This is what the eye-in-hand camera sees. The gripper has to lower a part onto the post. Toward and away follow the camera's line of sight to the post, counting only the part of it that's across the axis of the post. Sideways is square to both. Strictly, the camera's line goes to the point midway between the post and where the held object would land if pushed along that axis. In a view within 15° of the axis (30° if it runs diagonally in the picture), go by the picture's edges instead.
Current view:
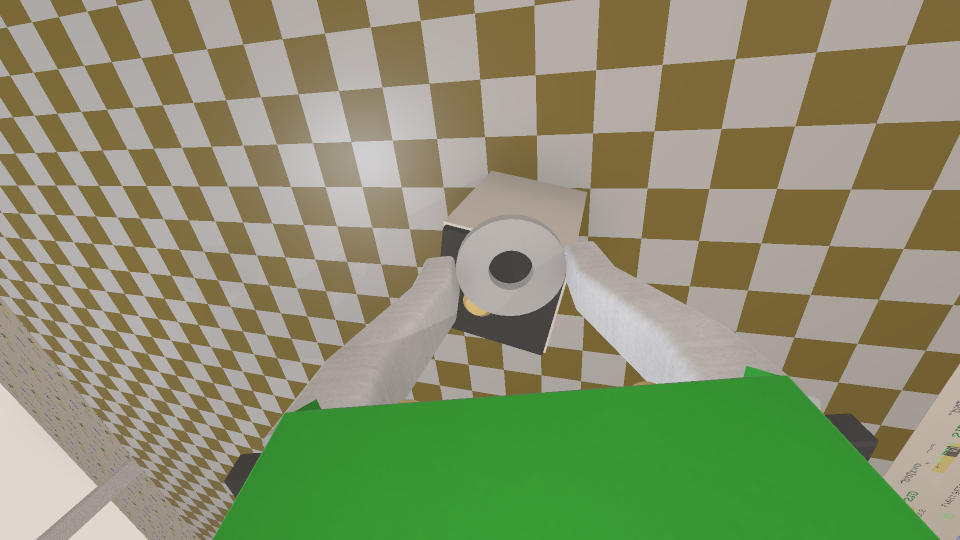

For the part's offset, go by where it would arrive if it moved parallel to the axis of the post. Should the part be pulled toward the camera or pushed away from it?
pushed
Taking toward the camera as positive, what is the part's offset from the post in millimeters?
37.8 mm
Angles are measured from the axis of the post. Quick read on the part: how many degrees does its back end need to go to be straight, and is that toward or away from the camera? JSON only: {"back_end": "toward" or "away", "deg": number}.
{"back_end": "away", "deg": 8}
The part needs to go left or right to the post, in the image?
Left
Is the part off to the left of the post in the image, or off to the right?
It's off to the right.
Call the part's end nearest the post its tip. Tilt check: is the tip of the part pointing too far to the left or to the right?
left
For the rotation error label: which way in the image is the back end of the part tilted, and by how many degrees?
Right, 14°
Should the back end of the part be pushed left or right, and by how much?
Left, 14°
